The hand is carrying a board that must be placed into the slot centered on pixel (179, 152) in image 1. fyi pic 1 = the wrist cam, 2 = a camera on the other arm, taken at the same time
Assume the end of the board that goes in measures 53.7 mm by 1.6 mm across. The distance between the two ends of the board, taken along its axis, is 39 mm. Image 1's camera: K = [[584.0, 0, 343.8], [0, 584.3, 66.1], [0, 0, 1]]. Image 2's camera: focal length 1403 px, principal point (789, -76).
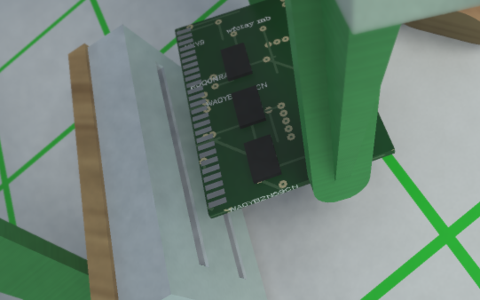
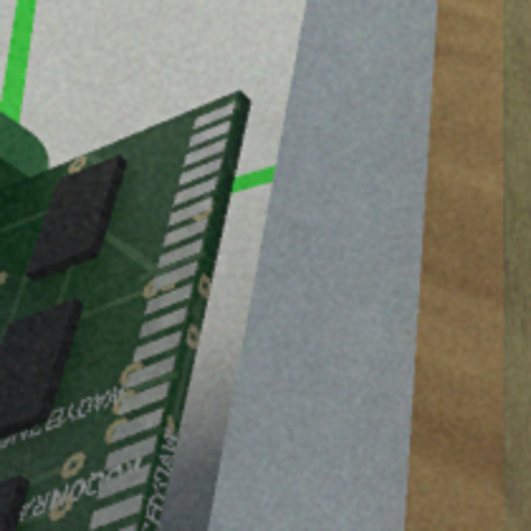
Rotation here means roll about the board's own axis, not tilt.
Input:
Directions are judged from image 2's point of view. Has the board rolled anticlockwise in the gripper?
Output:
No
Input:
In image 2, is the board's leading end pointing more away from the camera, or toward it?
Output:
Toward
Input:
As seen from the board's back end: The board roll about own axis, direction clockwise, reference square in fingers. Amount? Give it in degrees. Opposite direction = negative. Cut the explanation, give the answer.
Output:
-2
